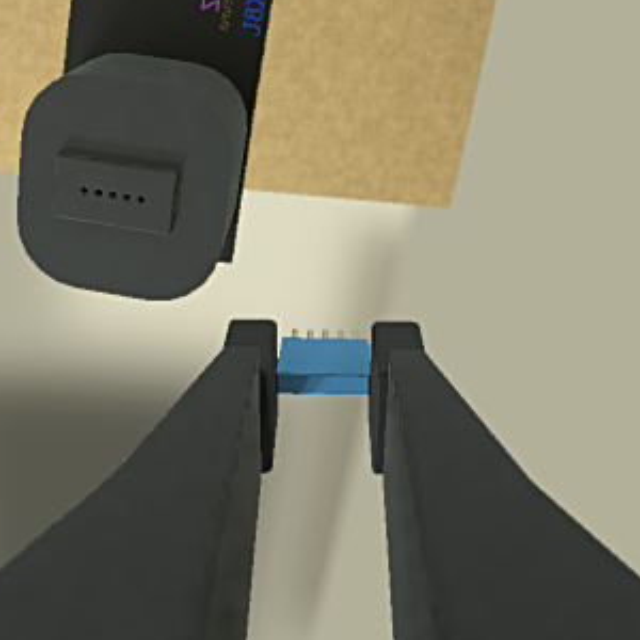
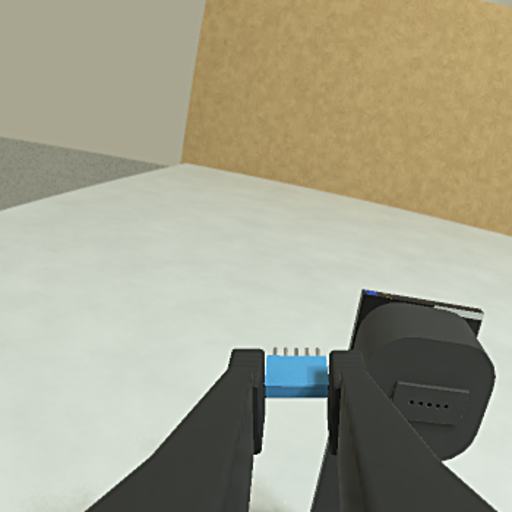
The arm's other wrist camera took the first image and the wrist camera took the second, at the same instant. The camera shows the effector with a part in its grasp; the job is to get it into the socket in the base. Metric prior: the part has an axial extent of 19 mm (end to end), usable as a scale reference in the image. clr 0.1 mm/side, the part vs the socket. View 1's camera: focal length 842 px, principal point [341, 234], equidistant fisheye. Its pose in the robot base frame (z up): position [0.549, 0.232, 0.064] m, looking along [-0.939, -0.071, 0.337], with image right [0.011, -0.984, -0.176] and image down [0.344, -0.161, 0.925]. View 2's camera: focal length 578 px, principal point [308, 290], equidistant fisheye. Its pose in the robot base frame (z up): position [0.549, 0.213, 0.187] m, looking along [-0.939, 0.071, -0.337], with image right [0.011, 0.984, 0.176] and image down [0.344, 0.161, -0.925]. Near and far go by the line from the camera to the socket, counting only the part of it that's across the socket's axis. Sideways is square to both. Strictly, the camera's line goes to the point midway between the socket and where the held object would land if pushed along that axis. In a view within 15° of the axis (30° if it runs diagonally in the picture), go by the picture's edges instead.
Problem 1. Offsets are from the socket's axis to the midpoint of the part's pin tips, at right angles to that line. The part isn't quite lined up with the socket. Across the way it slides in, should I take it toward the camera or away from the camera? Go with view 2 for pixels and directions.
away

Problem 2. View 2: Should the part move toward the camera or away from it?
away

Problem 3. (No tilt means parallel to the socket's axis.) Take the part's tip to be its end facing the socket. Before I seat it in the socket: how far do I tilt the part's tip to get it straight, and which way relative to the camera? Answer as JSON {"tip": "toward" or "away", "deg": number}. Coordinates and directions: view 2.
{"tip": "away", "deg": 3}

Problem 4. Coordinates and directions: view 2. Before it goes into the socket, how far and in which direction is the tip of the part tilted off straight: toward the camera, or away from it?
3° toward the camera

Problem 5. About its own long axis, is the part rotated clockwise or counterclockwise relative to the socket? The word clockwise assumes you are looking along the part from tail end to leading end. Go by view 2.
counterclockwise

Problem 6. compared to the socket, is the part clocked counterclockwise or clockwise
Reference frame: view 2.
counterclockwise
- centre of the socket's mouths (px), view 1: [112, 195]
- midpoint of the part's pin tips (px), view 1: [325, 332]
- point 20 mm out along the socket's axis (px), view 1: [80, 235]
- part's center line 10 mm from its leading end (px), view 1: [324, 358]
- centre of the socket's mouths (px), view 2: [429, 405]
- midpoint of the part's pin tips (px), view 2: [296, 349]
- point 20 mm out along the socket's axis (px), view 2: [444, 447]
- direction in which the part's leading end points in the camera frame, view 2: [-0.02, -0.39, 0.92]
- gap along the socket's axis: 8.1 mm
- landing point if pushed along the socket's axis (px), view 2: [296, 335]
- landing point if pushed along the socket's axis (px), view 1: [325, 311]

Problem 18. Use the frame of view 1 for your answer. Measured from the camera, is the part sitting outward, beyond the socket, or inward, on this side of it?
Outward

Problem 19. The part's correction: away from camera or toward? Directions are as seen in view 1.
Toward the camera.
